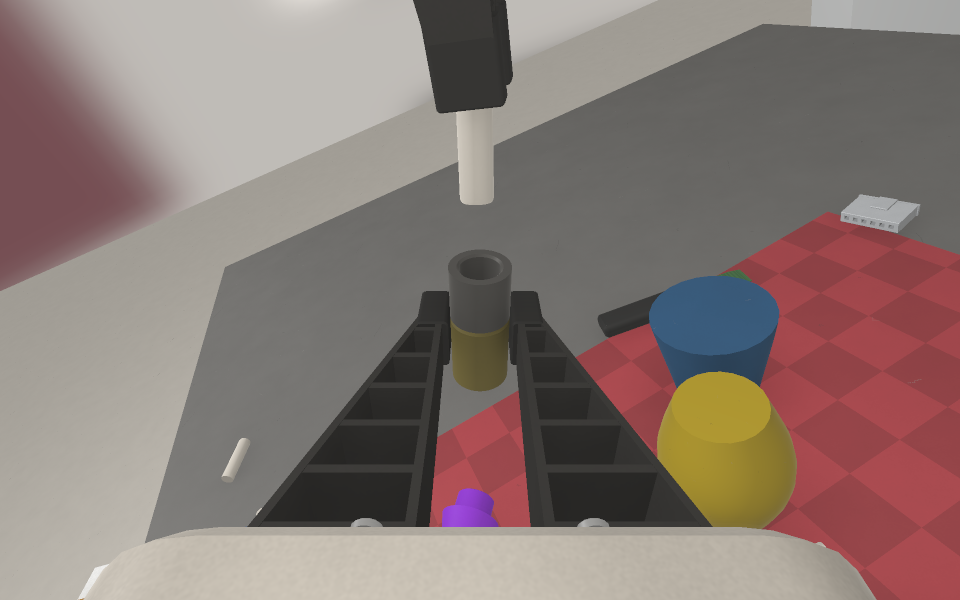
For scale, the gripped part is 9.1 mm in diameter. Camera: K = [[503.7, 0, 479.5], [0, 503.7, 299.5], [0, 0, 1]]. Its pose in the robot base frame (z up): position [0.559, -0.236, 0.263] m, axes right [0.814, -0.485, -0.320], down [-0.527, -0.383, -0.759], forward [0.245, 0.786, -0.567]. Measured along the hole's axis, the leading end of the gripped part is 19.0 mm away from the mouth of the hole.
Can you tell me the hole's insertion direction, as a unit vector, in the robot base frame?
[-0.27, 0.17, -0.95]
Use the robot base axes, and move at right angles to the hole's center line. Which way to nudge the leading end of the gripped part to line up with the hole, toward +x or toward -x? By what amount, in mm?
-x, 0.7 mm
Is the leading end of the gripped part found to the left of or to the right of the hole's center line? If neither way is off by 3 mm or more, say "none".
none
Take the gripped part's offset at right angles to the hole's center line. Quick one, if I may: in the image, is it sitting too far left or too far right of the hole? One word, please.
left
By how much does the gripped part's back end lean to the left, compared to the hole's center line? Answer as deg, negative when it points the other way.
1
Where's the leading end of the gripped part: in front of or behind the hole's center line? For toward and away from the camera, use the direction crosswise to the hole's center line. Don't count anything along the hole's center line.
Behind
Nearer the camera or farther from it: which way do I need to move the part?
Nearer the camera.
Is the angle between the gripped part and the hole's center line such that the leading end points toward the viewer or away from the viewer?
Toward
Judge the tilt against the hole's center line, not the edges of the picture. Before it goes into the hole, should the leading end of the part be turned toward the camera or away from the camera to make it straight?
away
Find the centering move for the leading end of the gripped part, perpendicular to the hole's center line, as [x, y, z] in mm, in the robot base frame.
[-0.7, -2.6, -0.3]
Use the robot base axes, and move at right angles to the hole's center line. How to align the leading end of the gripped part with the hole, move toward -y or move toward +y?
-y
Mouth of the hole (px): [479, 266]
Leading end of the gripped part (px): [477, 201]
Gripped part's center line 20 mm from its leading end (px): [474, 122]
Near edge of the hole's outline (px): [480, 278]
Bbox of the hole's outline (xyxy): [458, 255, 501, 278]
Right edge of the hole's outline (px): [501, 266]
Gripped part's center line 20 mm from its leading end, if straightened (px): [476, 125]
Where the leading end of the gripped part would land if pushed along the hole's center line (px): [477, 261]
